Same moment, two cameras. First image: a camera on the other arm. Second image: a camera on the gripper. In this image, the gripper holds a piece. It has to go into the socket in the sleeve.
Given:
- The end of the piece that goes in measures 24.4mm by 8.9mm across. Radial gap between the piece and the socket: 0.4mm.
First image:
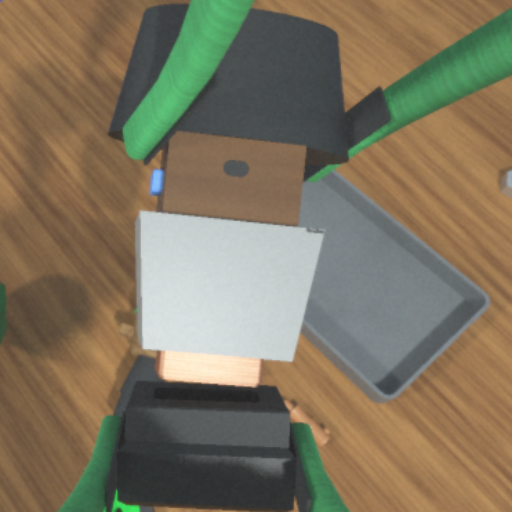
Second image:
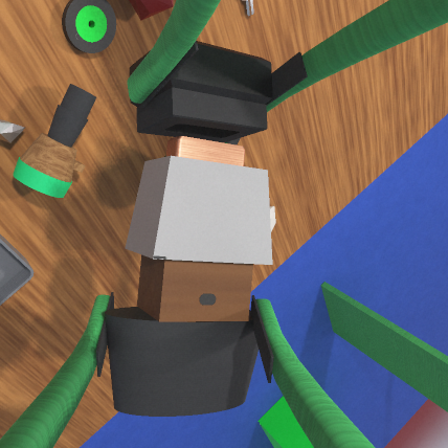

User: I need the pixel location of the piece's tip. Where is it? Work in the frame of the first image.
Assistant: (206,380)
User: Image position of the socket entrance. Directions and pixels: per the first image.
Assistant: (206,394)
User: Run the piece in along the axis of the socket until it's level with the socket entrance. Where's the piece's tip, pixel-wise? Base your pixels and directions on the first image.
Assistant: (206,397)
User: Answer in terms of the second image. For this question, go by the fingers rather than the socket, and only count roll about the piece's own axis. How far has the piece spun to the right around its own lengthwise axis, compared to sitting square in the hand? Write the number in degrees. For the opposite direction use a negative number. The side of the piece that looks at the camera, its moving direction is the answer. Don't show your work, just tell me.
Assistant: 25
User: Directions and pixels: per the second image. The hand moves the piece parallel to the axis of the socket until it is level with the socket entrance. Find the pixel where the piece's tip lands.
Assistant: (206,129)
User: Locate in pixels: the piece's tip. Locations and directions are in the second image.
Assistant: (206,142)
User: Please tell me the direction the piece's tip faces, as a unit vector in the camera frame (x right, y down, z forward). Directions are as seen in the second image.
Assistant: [0.09, -1.00, 0.01]
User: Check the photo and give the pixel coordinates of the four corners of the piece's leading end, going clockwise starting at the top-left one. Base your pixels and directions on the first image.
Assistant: (156,373), (250,380), (259,387), (159,379)
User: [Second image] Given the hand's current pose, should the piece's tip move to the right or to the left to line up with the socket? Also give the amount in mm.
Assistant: left, 1 mm
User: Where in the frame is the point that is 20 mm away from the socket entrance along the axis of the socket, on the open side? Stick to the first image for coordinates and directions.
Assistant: (208,312)
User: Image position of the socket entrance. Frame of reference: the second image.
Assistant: (202,131)
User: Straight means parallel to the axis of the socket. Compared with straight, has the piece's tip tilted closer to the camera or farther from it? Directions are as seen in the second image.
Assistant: Closer to the camera.
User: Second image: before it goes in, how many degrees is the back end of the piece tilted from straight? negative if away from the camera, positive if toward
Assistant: -2°
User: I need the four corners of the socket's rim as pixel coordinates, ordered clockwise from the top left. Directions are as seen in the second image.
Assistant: (161,130), (178,123), (242,131), (222,138)
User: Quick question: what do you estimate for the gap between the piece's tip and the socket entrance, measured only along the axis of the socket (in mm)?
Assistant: 4 mm
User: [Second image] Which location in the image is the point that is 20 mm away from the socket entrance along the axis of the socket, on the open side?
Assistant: (204,192)
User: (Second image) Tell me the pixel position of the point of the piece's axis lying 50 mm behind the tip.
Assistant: (192,299)
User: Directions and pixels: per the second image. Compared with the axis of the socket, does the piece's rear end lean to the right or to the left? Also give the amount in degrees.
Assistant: left, 7°
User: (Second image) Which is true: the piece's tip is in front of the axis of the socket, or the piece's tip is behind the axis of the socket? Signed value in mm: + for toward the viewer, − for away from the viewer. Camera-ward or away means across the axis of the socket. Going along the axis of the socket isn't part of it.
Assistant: 2
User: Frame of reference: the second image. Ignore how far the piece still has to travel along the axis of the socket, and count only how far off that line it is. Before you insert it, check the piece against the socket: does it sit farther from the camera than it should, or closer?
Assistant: Closer
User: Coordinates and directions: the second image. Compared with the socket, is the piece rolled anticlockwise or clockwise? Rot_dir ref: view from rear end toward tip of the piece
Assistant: anticlockwise
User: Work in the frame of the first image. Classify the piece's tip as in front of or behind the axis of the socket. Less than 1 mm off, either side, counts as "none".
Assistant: in front
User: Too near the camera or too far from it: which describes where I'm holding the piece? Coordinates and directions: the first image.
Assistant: Too near the camera.
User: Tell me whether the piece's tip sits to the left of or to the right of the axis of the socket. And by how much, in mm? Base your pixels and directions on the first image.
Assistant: 0 mm
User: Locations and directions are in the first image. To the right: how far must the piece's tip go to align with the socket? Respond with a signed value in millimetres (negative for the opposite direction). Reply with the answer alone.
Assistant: 0
